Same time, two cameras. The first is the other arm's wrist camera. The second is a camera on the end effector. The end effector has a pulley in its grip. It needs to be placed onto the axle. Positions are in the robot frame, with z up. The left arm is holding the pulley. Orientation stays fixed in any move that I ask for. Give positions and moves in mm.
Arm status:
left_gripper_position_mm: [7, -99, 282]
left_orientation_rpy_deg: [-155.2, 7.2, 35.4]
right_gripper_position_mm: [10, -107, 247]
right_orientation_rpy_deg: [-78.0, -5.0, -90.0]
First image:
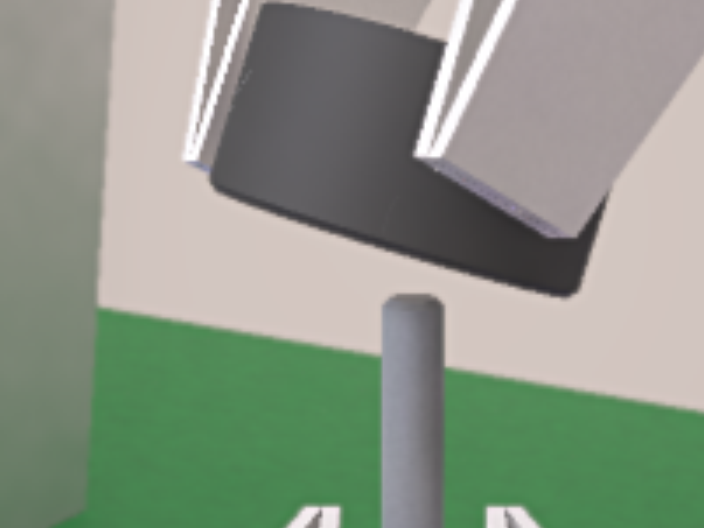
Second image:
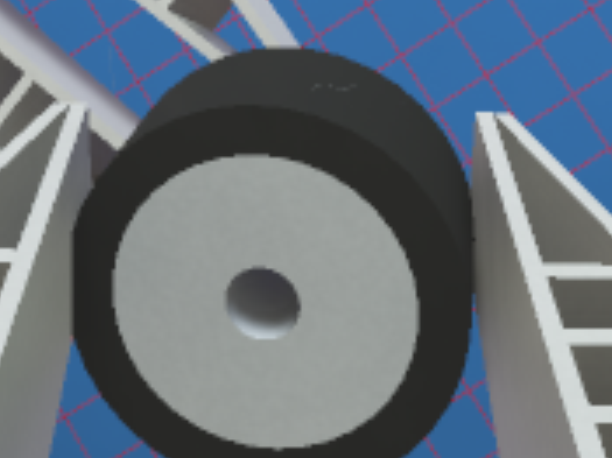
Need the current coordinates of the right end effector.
[10, -107, 247]
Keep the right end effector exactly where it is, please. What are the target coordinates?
[10, -107, 247]
